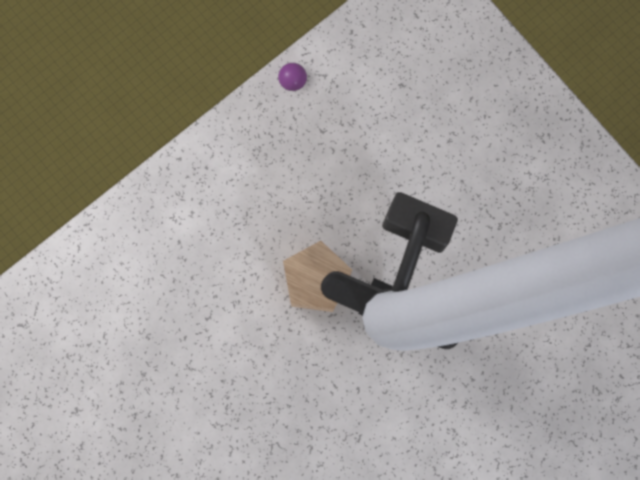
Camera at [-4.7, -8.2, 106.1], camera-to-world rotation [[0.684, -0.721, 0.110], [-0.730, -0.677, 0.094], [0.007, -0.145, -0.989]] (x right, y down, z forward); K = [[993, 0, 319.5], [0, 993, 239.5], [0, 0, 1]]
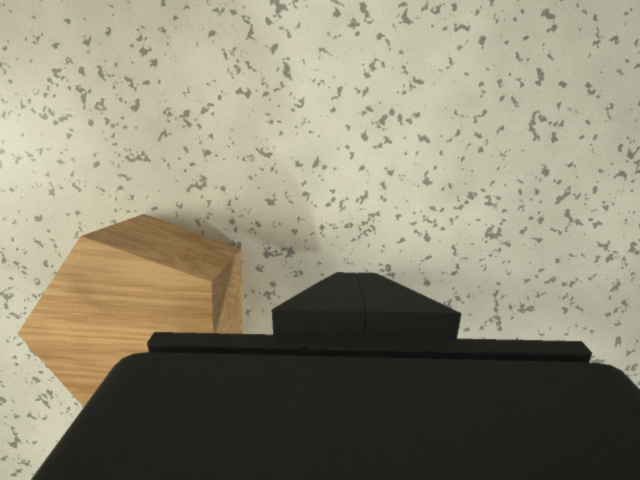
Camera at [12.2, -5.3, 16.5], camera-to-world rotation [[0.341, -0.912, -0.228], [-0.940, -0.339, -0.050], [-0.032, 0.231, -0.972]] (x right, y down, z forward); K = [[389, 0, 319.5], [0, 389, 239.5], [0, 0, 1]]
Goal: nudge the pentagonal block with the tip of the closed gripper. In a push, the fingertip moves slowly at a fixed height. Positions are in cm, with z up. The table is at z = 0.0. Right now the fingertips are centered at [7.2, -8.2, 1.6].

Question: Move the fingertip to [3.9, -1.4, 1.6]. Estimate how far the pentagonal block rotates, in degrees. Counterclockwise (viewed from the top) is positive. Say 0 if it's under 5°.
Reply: 0

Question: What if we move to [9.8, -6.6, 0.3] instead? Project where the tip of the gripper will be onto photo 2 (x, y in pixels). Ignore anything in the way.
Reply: [340, 211]

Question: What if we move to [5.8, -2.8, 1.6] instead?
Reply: [220, 276]

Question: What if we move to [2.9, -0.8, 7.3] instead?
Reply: [61, 410]

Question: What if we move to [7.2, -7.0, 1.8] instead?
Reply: [328, 282]

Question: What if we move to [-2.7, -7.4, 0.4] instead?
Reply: [267, 454]
